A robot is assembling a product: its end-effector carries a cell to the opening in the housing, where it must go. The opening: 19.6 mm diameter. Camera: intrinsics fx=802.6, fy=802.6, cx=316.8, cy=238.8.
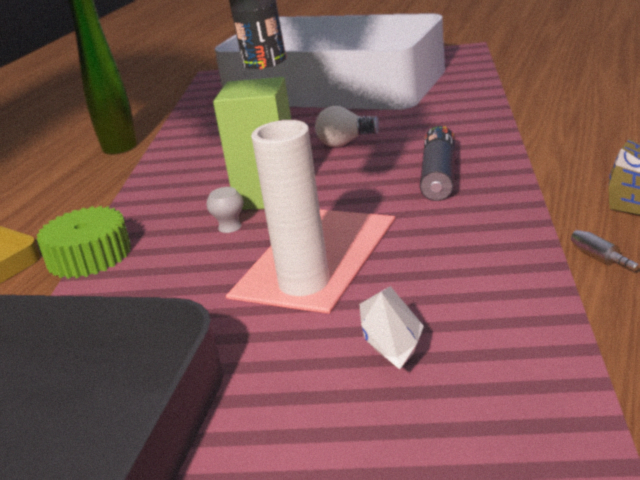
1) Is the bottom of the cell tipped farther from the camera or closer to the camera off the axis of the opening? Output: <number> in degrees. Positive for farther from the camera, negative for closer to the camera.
+1
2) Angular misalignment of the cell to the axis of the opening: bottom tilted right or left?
Right
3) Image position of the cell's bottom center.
[264, 61]
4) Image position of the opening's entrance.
[279, 130]
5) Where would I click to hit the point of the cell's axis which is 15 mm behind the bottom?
[257, 25]
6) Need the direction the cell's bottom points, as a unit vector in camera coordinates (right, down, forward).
[0.16, 0.85, 0.50]
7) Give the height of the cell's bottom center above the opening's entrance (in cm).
3.0
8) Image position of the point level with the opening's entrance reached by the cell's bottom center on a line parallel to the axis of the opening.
[276, 131]
